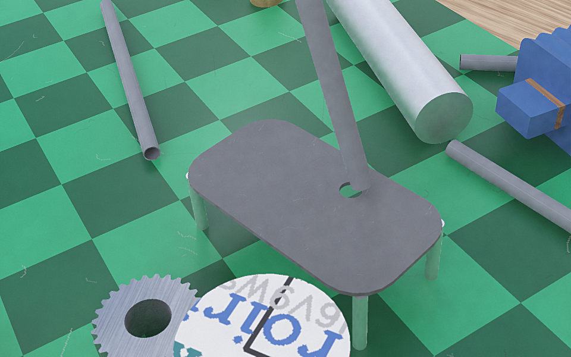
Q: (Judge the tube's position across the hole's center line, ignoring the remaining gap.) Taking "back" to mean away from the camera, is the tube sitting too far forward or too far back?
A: too far forward
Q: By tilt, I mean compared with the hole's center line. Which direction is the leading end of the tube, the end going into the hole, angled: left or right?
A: right
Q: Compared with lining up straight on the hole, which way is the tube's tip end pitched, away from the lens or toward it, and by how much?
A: Toward the lens, 4°
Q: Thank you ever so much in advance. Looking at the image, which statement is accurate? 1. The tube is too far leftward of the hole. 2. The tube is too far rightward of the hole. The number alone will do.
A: 2
